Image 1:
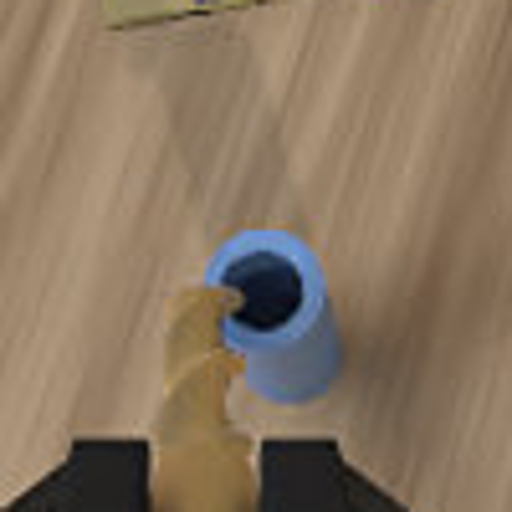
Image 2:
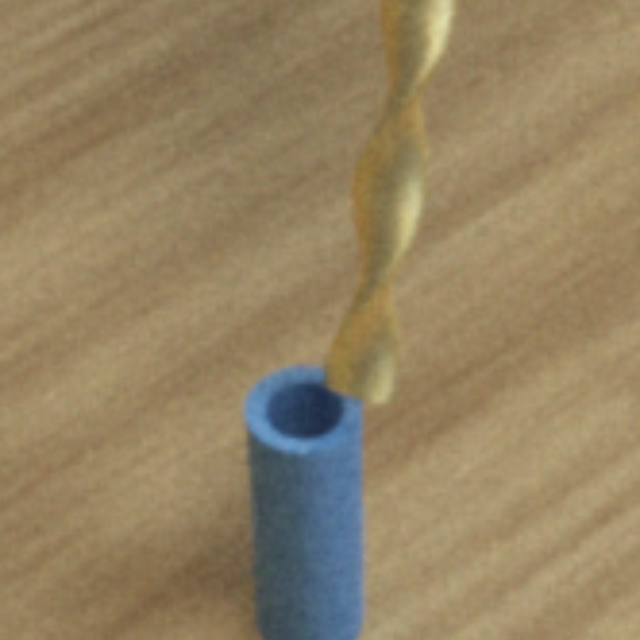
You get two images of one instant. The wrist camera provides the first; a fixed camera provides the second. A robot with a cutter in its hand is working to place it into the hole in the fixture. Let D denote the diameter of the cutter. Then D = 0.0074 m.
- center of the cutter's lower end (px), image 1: (204, 302)
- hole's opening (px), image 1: (263, 289)
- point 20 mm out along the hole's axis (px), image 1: (242, 240)
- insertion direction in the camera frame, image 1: [0.12, 0.33, 0.94]
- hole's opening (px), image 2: (303, 408)
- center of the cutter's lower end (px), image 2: (358, 393)
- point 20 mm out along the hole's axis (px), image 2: (299, 265)
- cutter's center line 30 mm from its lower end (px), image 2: (404, 97)
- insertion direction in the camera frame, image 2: [-0.03, 0.66, 0.75]
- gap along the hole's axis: 3.3 mm
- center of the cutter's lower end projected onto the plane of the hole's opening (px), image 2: (358, 416)
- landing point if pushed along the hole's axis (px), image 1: (208, 309)

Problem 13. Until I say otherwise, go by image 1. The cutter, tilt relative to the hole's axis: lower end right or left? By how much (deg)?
left, 6°

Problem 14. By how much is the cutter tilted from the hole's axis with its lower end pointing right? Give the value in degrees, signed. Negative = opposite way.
-6

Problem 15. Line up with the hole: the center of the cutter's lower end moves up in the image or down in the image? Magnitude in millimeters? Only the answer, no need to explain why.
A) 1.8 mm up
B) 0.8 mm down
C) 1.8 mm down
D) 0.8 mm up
A

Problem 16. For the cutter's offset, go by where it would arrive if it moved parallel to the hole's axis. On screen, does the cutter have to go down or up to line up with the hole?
Up

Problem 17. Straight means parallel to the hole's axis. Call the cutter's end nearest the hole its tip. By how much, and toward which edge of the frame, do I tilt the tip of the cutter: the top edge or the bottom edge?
29° toward the bottom edge

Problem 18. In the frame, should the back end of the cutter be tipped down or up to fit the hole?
up

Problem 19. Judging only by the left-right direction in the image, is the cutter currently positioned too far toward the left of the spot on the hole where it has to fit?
Yes

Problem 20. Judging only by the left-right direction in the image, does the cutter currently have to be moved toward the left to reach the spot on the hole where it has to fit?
No

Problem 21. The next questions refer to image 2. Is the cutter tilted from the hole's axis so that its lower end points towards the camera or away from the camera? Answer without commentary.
towards
